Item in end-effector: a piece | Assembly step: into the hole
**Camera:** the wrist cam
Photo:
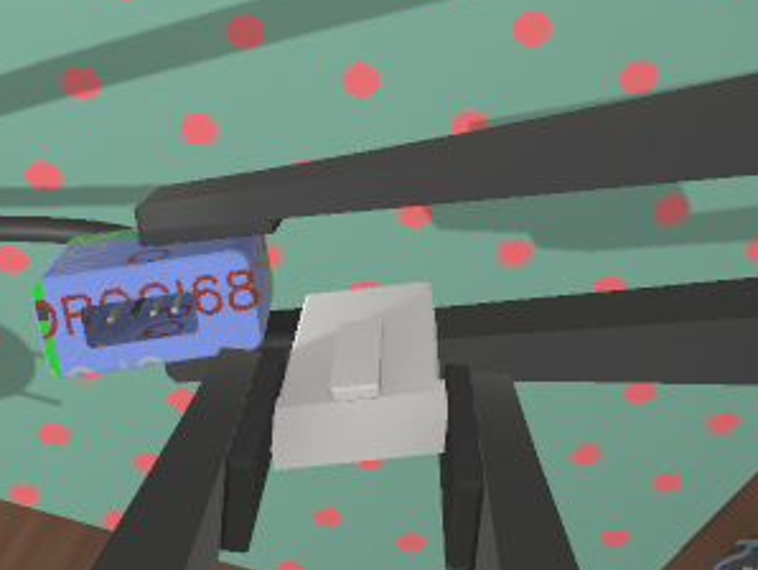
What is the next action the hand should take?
Swing the piece's back end 3° to the right, pivoting on its leading end. Shift the piece 0.0280 m to the left and 0.0171 m further from the camera. Then push it straight in.
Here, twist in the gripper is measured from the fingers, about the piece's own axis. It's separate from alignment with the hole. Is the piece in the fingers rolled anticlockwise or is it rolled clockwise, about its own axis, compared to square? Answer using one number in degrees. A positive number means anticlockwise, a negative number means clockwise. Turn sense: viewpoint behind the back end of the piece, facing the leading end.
12
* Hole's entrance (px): (139, 320)
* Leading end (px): (370, 308)
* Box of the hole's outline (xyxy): [78, 290, 200, 349]
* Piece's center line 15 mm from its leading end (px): (365, 368)
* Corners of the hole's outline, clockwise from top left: (78, 307), (192, 290), (200, 332), (87, 349)
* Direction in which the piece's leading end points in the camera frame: [0.02, -0.14, 0.99]
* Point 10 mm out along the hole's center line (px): (121, 355)
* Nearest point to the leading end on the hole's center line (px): (107, 382)
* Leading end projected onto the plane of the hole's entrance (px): (369, 255)
